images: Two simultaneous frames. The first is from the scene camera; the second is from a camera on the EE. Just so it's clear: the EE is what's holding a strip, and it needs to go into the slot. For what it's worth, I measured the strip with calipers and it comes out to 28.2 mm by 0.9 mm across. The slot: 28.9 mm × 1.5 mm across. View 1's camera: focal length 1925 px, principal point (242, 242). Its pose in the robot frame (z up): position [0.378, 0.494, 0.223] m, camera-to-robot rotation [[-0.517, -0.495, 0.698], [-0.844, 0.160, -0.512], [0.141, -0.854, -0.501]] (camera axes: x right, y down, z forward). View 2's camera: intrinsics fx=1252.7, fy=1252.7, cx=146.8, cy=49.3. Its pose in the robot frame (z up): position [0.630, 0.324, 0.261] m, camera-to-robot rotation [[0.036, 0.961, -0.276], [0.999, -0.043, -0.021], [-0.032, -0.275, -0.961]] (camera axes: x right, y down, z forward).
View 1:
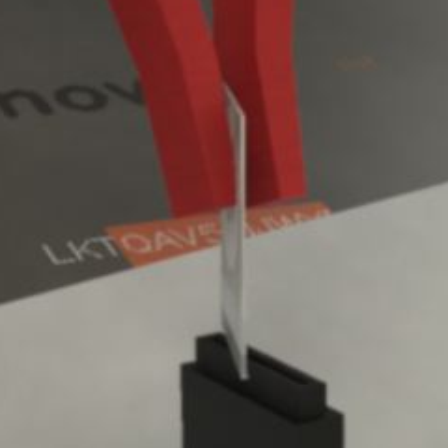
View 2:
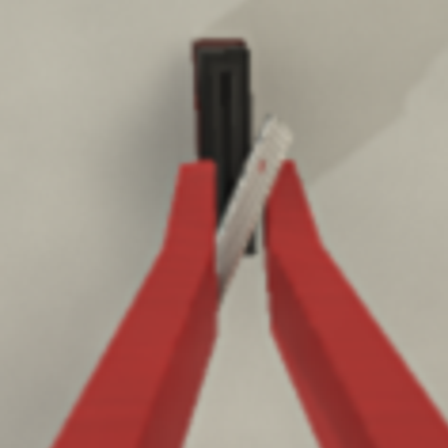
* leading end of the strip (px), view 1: (233, 349)
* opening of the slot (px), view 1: (258, 359)
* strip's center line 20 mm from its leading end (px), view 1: (232, 234)
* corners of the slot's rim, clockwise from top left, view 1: (208, 337), (216, 336), (311, 382), (303, 384)
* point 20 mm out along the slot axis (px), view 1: (255, 242)
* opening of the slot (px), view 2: (229, 156)
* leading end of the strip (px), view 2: (238, 189)
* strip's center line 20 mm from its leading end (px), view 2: (243, 204)
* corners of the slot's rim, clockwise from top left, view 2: (221, 73), (230, 72), (236, 239), (227, 240)
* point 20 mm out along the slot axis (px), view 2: (234, 171)
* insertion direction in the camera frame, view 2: [0.02, -0.03, 1.00]
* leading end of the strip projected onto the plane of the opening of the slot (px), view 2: (238, 188)
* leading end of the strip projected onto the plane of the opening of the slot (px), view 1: (233, 351)
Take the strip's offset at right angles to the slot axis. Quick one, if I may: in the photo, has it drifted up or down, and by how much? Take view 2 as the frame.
Down, 6 mm
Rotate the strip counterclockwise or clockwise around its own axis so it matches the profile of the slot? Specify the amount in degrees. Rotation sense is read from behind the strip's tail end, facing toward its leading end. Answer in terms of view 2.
counterclockwise, 25 degrees
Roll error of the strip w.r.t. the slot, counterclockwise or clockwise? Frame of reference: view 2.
clockwise
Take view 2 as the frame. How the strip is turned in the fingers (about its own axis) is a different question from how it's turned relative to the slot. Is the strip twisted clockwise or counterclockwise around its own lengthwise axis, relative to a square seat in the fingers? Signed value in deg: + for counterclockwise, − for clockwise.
-25
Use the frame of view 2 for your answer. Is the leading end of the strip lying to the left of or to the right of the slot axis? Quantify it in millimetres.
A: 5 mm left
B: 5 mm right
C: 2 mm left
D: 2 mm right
D
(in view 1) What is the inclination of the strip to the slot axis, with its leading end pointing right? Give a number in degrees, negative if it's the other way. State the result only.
-1
